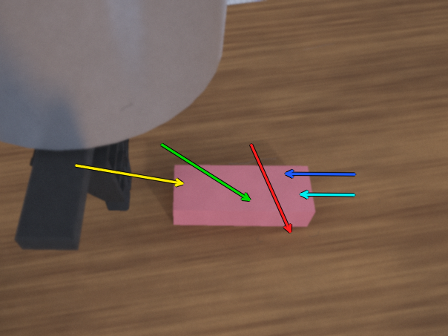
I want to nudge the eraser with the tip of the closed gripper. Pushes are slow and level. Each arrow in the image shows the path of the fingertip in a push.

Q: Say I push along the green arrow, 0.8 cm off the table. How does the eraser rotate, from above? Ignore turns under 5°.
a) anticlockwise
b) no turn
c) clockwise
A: a
